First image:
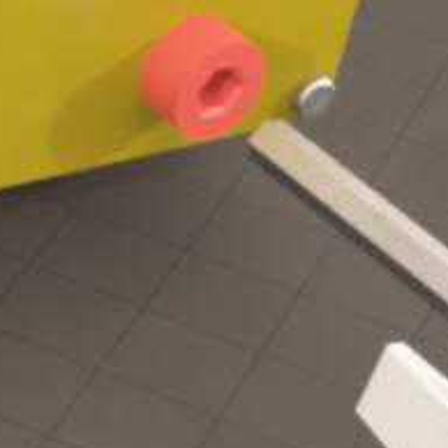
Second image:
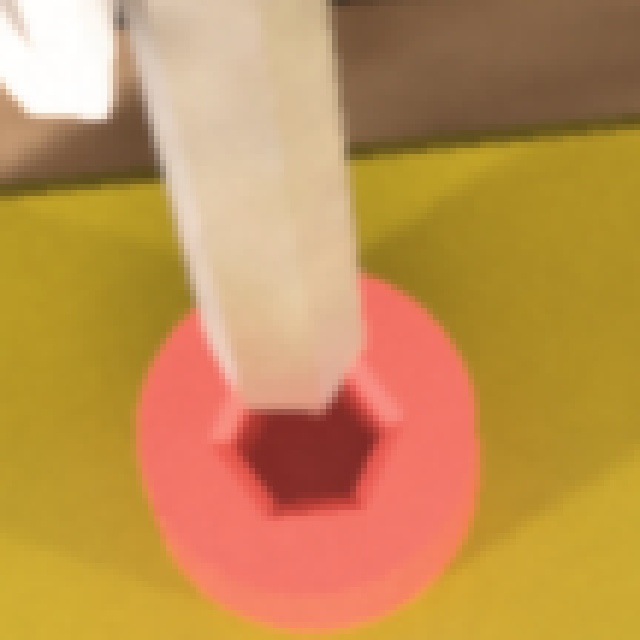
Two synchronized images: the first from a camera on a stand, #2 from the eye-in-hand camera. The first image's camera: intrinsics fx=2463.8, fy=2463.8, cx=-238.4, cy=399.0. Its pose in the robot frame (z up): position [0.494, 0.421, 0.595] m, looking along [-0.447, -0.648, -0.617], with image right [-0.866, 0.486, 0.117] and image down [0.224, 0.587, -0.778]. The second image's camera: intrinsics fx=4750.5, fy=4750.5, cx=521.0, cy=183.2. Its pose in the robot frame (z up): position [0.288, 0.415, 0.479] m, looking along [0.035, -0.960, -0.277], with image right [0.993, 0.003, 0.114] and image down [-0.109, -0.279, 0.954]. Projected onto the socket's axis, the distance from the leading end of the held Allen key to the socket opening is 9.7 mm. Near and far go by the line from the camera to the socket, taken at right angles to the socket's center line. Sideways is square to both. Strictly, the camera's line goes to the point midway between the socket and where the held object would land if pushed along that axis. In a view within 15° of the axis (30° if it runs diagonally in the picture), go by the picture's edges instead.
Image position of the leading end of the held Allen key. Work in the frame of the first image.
[264, 138]
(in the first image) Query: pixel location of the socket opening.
[220, 92]
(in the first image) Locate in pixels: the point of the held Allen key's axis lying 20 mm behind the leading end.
[363, 217]
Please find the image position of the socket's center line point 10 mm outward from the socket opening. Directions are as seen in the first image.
[266, 130]
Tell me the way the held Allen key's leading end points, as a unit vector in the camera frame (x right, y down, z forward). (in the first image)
[-0.49, -0.57, 0.66]
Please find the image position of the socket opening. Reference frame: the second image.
[306, 429]
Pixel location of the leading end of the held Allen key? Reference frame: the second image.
[286, 344]
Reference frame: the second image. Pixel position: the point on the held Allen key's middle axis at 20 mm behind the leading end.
[265, 225]
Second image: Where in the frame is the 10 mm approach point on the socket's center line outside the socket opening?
[297, 374]
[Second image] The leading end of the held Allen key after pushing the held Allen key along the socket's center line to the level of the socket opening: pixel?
[296, 399]
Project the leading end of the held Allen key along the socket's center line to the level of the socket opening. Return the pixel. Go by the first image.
[220, 100]
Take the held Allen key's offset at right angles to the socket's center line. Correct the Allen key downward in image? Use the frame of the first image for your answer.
No
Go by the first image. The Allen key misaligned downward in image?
Yes
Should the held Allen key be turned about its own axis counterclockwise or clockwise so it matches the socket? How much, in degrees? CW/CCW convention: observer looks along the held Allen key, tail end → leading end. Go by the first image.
9° counterclockwise
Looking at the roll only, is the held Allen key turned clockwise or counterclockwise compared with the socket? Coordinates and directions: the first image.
clockwise
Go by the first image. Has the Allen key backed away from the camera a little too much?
Yes
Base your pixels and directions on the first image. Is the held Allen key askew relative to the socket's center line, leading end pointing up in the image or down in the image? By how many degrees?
1° down
